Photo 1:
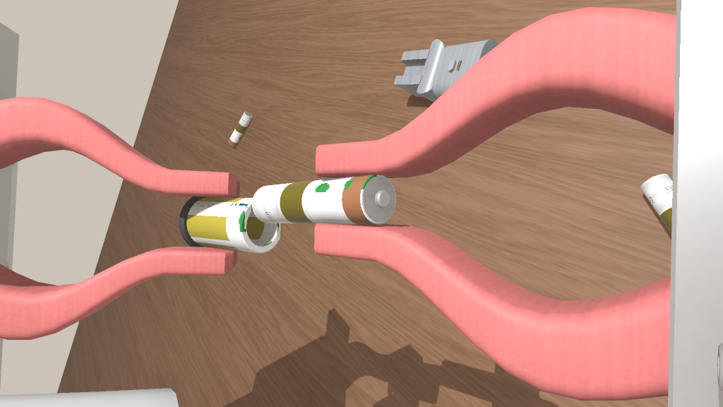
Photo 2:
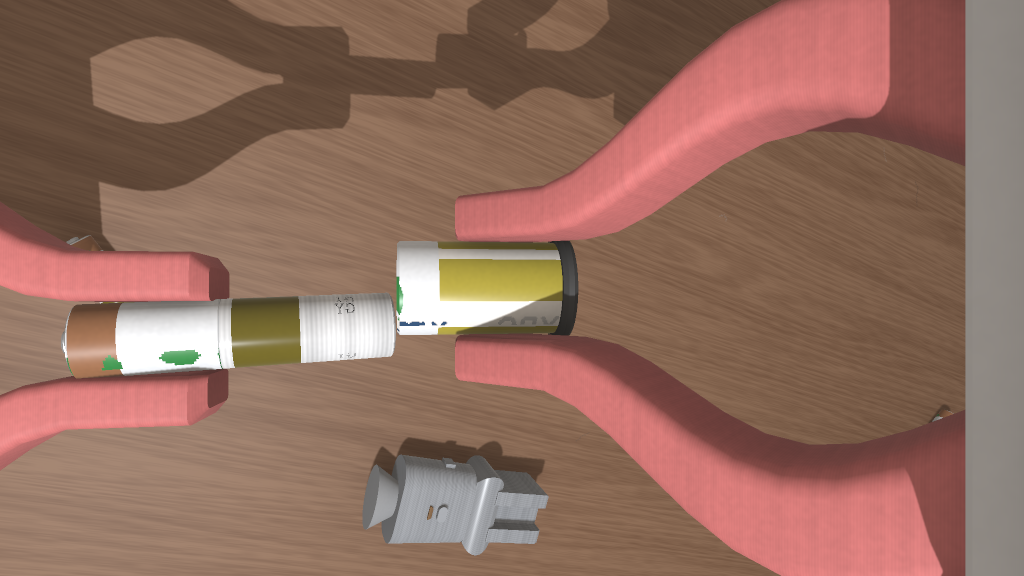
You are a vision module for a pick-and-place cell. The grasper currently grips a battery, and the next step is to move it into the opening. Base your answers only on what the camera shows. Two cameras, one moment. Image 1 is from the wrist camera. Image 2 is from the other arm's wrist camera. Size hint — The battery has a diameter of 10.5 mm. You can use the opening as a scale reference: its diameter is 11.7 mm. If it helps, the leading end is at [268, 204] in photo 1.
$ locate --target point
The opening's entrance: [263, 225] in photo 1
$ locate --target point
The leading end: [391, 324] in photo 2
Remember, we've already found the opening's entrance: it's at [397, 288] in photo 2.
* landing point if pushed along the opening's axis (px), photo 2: [397, 324]
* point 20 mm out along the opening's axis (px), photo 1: [315, 229]
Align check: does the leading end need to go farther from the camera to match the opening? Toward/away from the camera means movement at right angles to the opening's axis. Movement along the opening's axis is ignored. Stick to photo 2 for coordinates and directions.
no
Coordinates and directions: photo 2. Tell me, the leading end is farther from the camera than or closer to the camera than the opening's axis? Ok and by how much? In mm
farther, 0.8 mm
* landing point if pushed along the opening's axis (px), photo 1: [265, 204]
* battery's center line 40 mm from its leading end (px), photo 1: [366, 199]
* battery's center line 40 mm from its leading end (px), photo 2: [108, 340]
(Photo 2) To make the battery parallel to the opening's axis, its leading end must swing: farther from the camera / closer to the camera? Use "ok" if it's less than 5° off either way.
closer
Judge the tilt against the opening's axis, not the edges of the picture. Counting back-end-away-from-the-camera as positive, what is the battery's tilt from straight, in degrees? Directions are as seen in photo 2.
-10 degrees
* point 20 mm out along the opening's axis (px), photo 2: [268, 288]
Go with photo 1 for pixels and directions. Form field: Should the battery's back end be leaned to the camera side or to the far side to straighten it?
The back end should be leaned 10° to the far side.
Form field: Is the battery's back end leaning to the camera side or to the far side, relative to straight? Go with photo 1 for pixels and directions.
The back end leans 10° to the camera side.
